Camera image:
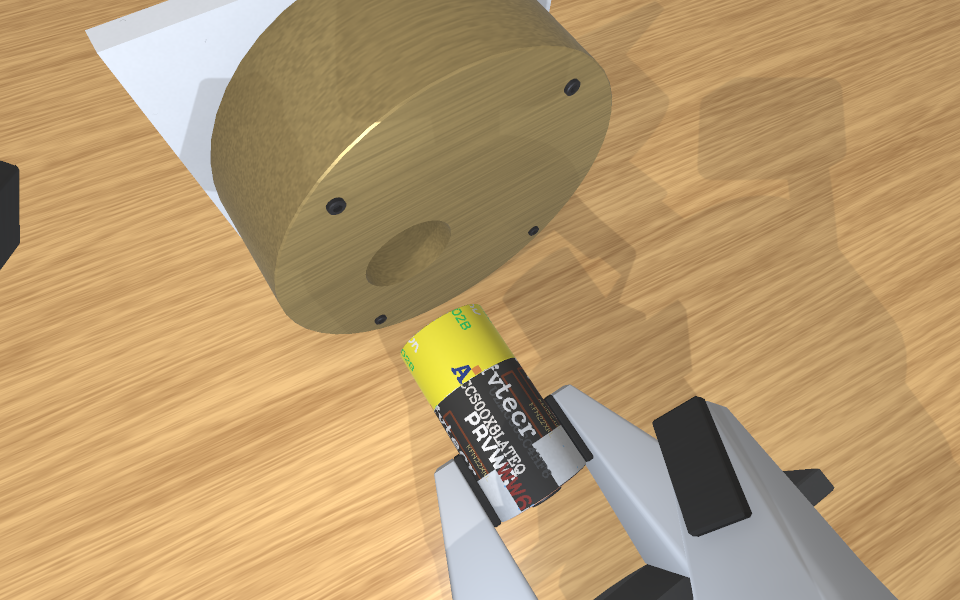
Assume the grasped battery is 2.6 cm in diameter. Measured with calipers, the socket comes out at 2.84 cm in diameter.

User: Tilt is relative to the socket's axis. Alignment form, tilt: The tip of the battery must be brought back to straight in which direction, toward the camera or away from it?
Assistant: The tip must be brought back 2° away from the camera.
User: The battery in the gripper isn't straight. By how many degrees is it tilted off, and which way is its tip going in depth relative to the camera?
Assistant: 2°, tip toward the camera
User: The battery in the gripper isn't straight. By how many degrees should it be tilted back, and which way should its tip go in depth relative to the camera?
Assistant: 2°, tip away from the camera
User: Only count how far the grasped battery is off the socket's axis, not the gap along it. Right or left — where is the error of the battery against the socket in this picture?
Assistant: Left
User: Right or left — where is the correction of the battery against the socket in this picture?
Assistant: Right
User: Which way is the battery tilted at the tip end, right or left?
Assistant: Right
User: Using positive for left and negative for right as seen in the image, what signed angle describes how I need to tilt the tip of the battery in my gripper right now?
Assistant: 2°
